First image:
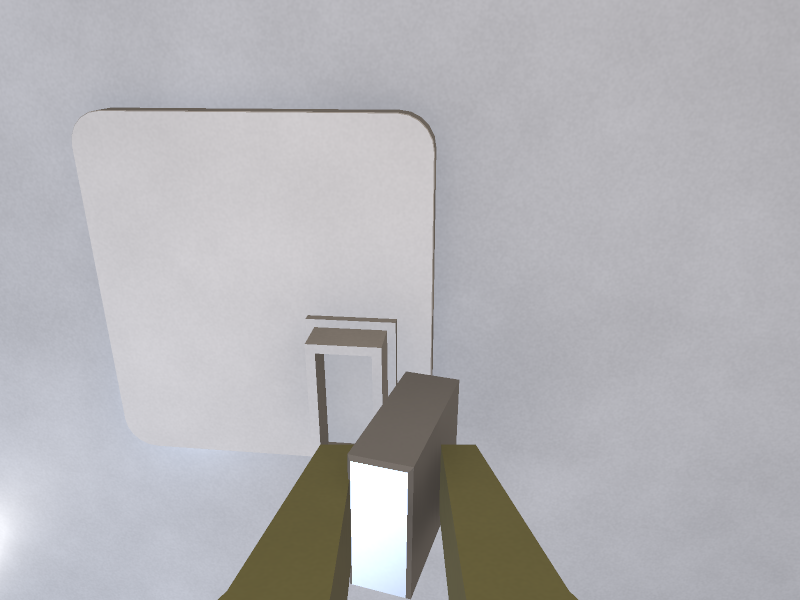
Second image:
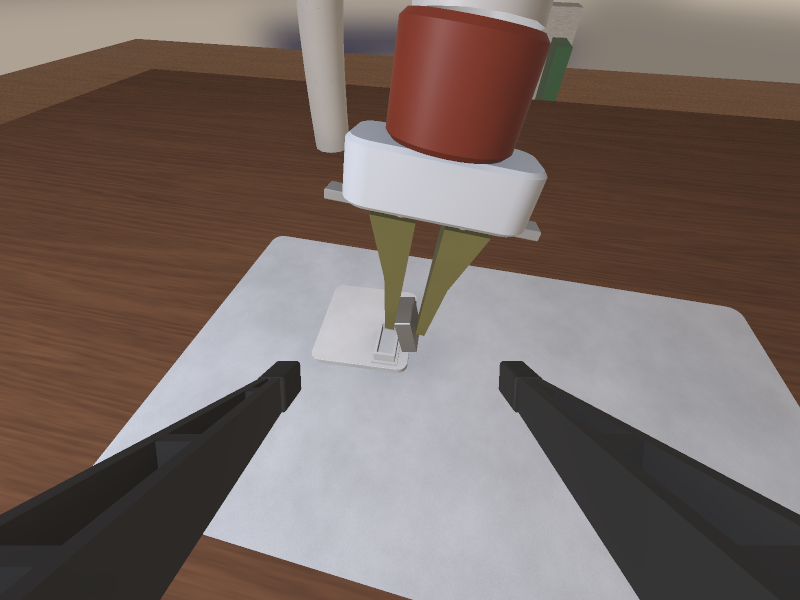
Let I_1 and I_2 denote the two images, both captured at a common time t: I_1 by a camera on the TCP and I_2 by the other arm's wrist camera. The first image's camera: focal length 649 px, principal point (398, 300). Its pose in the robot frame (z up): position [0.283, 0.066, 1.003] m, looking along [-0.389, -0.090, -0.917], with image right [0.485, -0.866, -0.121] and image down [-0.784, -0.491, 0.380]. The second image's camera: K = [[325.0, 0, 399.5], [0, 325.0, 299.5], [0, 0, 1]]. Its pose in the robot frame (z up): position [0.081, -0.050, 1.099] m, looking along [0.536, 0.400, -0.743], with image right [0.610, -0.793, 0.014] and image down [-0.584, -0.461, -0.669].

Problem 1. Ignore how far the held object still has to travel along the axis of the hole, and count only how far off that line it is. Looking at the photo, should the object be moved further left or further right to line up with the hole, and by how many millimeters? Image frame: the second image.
Further left, 20 mm
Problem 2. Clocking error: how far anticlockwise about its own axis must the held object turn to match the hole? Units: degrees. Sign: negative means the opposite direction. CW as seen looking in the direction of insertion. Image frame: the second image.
0.4
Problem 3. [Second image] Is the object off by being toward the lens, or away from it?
Toward the lens, 3 mm.
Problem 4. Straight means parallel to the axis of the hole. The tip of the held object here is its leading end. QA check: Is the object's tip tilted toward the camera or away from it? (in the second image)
The tip is tilted 3.9° toward the camera.
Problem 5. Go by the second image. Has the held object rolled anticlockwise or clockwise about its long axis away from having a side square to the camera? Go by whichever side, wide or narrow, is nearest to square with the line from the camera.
clockwise
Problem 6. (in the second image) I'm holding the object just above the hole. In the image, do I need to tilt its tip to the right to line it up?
No
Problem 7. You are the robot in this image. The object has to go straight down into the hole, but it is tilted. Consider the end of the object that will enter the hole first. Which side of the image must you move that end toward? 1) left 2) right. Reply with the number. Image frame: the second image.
1
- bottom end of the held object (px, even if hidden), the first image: (431, 430)
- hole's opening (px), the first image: (345, 410)
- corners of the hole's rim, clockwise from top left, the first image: (314, 353), (371, 356), (374, 464), (321, 461)
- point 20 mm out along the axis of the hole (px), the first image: (325, 464)
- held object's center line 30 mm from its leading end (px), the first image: (386, 515)
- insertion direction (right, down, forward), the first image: [0.12, -0.38, 0.92]
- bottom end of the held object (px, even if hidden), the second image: (411, 338)
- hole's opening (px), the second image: (387, 337)
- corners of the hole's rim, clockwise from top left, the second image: (382, 323), (397, 325), (392, 353), (376, 351)
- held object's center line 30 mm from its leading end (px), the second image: (405, 313)
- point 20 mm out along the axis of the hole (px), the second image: (387, 323)
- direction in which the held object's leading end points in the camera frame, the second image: [0.17, 0.71, 0.68]
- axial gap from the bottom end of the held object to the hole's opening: 4 mm
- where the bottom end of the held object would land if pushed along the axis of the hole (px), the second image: (411, 341)
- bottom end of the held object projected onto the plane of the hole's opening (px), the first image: (432, 419)
